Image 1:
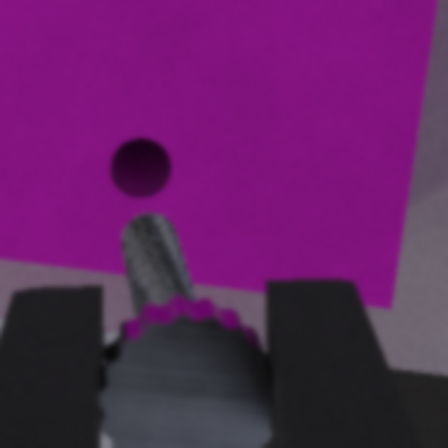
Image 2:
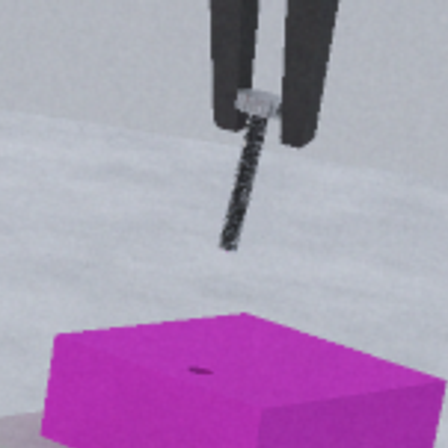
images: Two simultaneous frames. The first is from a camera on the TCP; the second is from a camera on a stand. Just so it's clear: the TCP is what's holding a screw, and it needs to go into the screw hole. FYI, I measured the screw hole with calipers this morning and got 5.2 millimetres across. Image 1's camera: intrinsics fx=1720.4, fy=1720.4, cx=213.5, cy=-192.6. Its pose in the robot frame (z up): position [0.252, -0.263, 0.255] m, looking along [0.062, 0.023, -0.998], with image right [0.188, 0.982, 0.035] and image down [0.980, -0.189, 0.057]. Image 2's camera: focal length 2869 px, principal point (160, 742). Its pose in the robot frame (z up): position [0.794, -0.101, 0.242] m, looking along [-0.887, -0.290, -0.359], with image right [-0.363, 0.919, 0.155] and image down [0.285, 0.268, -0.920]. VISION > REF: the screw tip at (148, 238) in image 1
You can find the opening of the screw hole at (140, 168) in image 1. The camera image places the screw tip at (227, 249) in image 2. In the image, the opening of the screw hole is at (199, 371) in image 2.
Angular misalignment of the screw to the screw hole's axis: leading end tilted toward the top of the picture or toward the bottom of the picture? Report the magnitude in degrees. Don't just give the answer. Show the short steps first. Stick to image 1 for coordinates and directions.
Leading end at (148, 238)
20 mm back along its center line: (173, 340)
If it were straight, that would be at (147, 343)
The difference has a component of 2.7 px toward the top of the picture
At about 16.82 px/mm, that's 2.7 / 16.82 = 0.2 mm
Its tail end leans asin(0.2 / 20) = 1° that way, so its leading end points toward the bottom of the picture
=> down, 1 degree

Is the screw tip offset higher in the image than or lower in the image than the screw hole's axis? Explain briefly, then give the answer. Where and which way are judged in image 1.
Leading end at (148, 238), screw hole at (140, 168)
Gap along the axis ≈ 23.7 mm
Pushed straight in, it lands at (149, 152)
Its miss has a component of 16.1 px toward the top of the picture
Scale that way ≈ 11.8 px/mm
Offset = 16.1 / 11.8 = 1.4 mm
=> higher

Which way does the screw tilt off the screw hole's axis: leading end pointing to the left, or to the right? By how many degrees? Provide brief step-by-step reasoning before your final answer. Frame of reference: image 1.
Leading end at (148, 238)
20 mm back along its center line: (173, 340)
If it were straight, that would be at (147, 343)
The difference has a component of 26.1 px to the right
At about 17.16 px/mm, that's 26.1 / 17.16 = 1.5 mm
Its tail end leans asin(1.5 / 20) = 4° that way, so its leading end points to the left
=> left, 4 degrees
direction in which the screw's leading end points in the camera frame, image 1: [-0.11, -0.05, 0.99]
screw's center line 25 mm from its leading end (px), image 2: (258, 119)
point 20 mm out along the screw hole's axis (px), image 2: (216, 268)
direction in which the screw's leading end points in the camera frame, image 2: [-0.22, 0.90, 0.39]
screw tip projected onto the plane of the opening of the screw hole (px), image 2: (206, 371)
